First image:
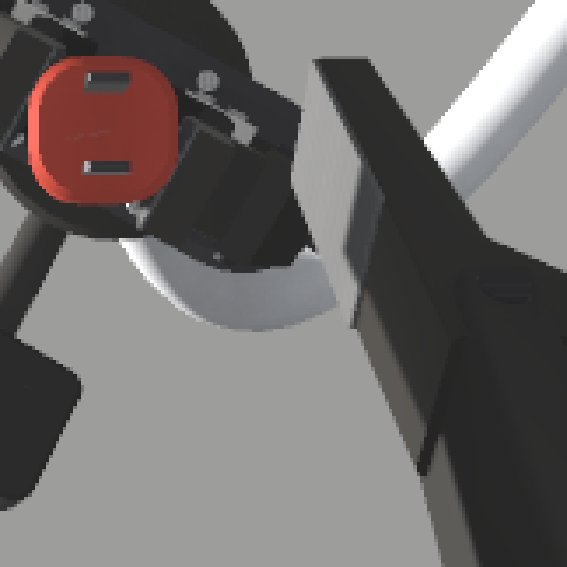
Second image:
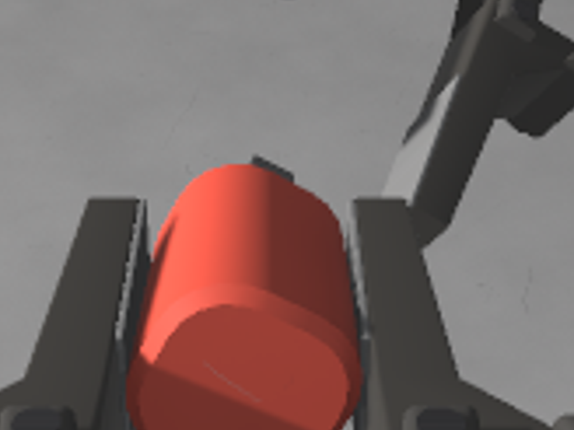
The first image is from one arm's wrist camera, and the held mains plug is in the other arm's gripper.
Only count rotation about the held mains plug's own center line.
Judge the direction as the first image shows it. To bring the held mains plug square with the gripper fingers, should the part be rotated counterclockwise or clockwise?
Clockwise

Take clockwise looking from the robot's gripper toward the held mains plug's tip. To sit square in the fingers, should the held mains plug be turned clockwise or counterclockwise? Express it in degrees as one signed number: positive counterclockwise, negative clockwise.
29
